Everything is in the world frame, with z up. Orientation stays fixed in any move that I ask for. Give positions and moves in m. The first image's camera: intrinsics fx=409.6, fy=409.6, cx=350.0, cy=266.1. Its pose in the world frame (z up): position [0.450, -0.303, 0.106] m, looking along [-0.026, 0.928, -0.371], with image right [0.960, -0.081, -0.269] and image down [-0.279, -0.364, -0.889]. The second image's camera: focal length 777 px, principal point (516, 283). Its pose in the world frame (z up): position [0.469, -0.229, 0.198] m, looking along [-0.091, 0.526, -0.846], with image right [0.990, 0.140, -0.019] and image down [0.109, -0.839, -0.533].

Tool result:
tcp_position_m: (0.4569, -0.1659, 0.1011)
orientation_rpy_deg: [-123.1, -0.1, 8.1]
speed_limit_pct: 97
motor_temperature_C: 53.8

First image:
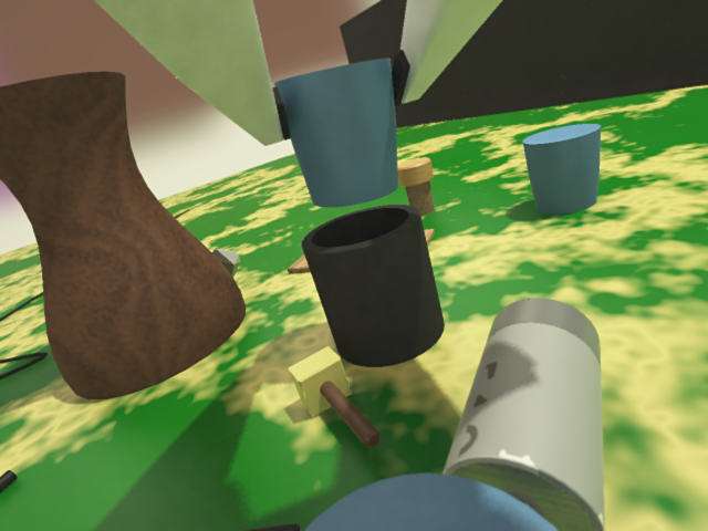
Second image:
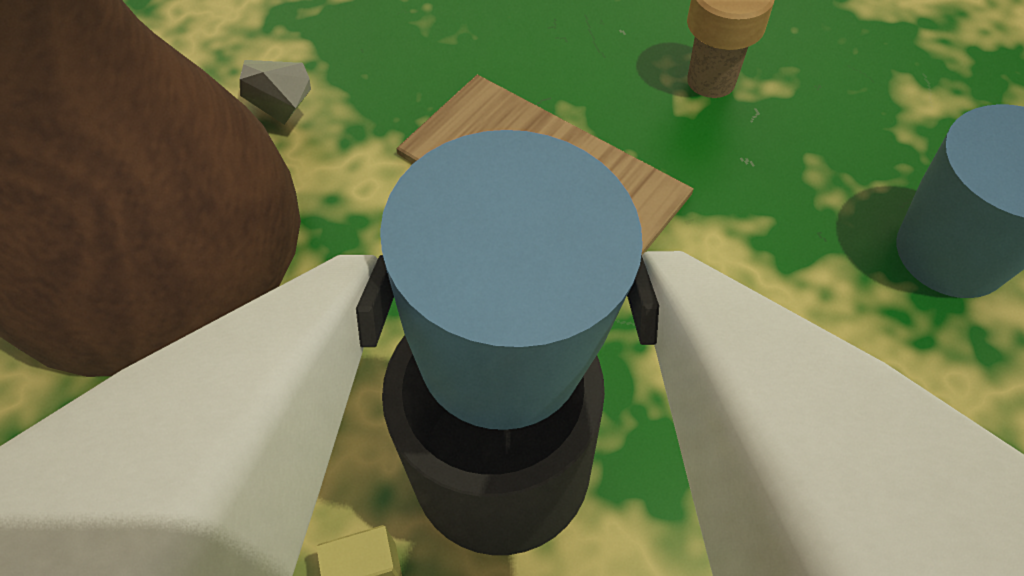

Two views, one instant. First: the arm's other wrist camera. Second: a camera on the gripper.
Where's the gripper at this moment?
(0.4569, -0.1659, 0.1011)
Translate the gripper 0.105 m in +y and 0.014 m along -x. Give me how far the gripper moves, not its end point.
(-0.0140, 0.1050, 0.0000)
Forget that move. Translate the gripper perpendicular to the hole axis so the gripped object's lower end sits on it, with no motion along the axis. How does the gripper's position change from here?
(-0.0016, -0.0020, 0.0000)
